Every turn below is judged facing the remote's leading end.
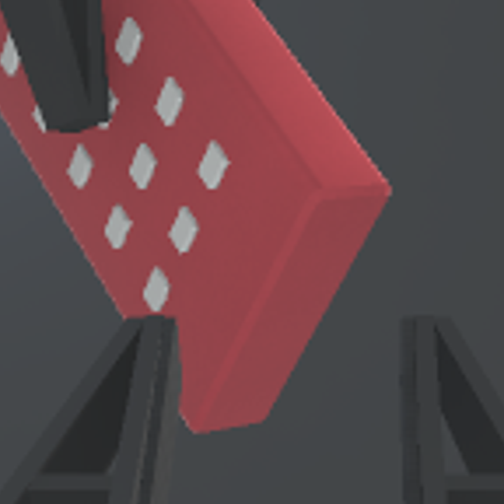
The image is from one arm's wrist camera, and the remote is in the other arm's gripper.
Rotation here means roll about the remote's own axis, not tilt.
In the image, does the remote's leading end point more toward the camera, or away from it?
toward
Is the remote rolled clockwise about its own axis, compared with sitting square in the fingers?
no
